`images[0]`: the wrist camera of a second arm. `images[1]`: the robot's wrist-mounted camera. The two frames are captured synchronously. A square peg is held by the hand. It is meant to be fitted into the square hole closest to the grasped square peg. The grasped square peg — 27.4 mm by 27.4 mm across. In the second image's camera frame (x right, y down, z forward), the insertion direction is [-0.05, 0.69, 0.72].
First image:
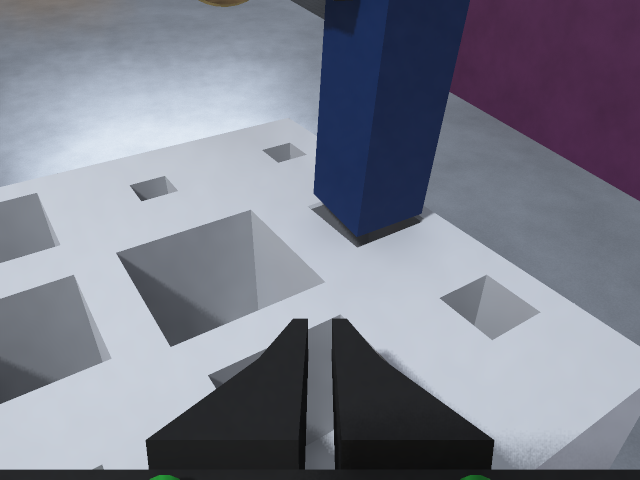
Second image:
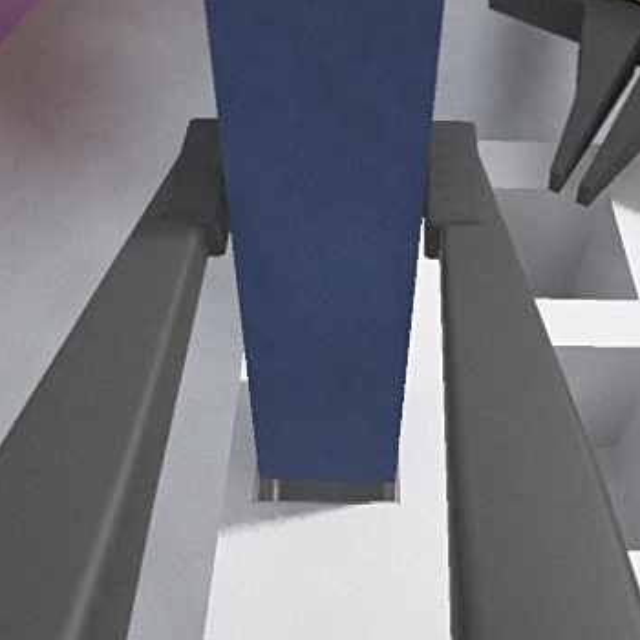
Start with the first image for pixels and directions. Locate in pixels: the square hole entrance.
(365, 213)
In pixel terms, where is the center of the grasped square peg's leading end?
(366, 203)
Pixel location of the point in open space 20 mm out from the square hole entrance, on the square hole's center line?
(369, 162)
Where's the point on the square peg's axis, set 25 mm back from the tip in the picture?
(375, 140)
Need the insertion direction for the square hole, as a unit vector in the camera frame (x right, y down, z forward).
[-0.01, 0.82, 0.58]
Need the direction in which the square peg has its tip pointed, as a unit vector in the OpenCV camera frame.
[-0.06, 0.77, 0.64]
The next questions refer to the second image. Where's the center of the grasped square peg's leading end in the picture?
(332, 421)
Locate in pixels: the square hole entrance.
(329, 435)
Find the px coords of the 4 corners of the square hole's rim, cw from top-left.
(270, 377), (393, 379), (395, 500), (257, 498)
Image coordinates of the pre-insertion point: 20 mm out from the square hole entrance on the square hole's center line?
(328, 387)
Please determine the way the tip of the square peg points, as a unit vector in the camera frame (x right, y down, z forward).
[-0.05, 0.76, 0.65]
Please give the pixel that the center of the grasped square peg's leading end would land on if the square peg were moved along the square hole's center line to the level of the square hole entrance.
(332, 432)
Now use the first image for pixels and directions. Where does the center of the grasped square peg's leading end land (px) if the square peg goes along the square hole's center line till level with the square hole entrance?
(365, 214)
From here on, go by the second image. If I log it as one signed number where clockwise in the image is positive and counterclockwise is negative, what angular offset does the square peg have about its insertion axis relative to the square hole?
1.6°
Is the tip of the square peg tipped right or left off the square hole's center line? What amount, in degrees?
left, 0.5 degrees
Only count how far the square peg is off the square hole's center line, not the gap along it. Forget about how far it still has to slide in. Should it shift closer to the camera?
Yes
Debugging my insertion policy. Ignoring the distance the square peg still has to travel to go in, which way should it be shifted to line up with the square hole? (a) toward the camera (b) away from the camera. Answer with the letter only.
a
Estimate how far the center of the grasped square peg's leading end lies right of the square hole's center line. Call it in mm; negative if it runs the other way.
1
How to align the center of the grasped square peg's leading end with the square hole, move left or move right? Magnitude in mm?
left, 1 mm
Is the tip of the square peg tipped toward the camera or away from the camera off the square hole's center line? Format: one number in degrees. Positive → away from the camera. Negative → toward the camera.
-5.3
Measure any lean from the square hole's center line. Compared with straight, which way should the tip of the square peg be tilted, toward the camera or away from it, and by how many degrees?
Away from the camera, 5.3°
